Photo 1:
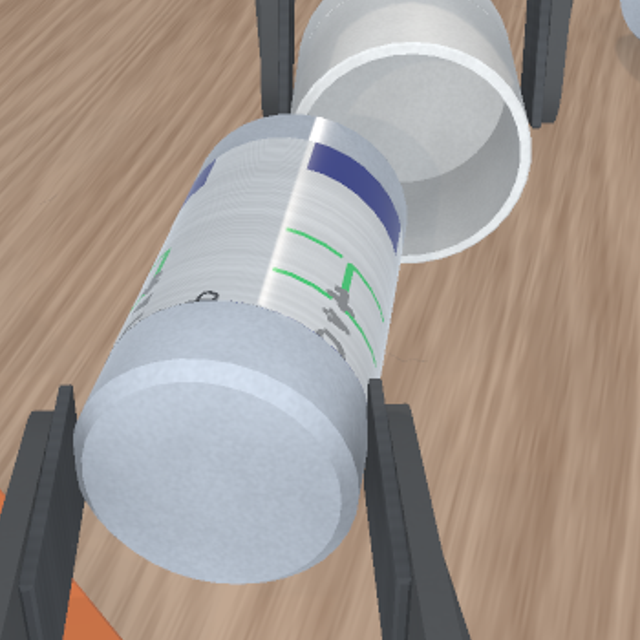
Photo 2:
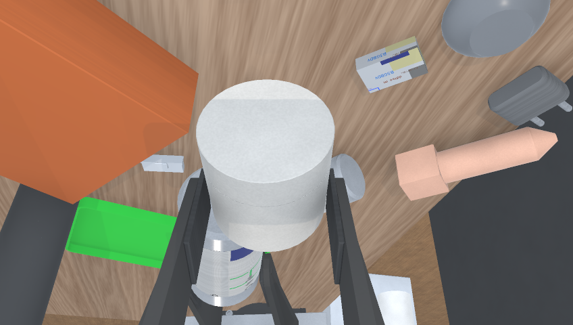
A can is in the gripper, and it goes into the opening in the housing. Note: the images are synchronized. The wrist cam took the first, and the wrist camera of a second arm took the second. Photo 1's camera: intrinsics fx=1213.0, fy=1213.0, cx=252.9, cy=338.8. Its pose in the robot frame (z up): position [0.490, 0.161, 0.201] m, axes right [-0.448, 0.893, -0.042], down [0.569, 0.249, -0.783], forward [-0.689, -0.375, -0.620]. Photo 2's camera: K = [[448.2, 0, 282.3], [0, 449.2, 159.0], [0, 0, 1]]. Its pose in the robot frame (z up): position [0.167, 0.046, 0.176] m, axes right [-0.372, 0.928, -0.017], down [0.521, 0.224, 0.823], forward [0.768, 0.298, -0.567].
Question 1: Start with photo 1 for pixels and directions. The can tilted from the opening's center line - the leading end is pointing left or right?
Right
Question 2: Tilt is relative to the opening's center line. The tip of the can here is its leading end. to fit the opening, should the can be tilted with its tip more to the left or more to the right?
left
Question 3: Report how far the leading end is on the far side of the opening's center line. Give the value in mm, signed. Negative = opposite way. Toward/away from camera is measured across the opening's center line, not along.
6.7
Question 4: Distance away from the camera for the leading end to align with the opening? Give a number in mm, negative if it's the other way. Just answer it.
-6.7
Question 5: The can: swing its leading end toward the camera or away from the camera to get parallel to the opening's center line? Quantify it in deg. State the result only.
0.0°
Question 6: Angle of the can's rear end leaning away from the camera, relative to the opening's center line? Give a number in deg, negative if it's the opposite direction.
0.0
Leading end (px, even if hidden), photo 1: (300, 208)
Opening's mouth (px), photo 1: (407, 160)
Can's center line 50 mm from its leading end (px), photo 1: (246, 373)
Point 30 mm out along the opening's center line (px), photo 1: (410, 246)
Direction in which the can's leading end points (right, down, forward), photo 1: [0.19, -0.56, 0.80]
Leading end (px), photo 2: (224, 196)
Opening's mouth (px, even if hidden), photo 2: (268, 201)
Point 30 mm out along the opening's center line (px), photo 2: (270, 238)
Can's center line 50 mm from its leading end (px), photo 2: (224, 252)
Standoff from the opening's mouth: 6.6 mm
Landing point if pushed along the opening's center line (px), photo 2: (222, 187)
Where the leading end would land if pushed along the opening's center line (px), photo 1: (302, 190)
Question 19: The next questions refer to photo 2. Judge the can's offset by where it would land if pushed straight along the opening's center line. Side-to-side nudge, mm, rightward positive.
17.3 mm
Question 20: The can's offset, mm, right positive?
-17.3 mm
